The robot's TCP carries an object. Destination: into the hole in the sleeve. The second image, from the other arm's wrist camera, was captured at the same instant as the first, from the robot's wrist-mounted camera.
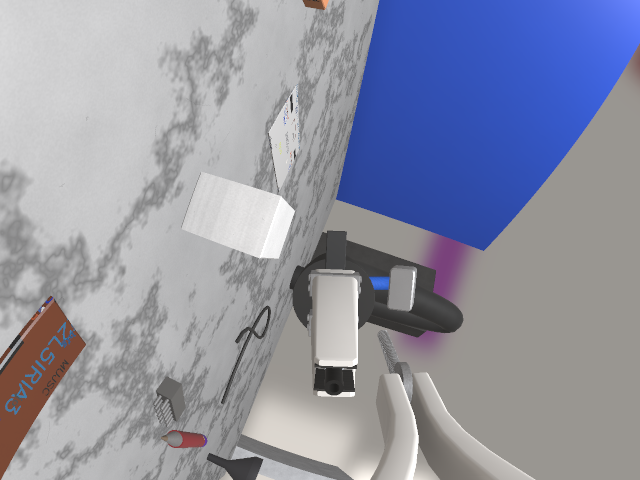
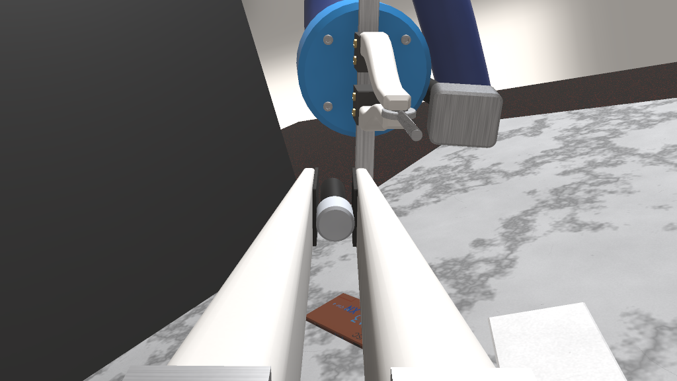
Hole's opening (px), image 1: (333, 387)
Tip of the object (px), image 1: (382, 334)
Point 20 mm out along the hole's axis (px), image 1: (333, 418)
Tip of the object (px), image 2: (416, 135)
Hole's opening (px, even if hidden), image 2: (332, 189)
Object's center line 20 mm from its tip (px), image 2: (404, 120)
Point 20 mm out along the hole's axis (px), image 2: (330, 169)
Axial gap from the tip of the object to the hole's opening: 8 mm
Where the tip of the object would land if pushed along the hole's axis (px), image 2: (421, 141)
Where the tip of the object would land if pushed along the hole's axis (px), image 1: (379, 326)
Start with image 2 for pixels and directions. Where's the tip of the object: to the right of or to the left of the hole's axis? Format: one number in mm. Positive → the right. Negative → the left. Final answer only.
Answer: 31
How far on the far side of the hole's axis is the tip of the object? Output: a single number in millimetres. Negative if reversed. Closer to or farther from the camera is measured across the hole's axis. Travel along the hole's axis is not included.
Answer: -5
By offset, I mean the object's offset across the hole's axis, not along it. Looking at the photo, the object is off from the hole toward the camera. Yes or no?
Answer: Yes
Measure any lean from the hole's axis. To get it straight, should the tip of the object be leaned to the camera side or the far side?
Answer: Lean it 2° to the camera side.
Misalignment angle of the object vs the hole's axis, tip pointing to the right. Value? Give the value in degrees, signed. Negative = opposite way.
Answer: 2
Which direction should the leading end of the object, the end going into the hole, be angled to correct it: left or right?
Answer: left
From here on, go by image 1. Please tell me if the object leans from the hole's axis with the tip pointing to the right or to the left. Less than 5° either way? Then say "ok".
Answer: ok
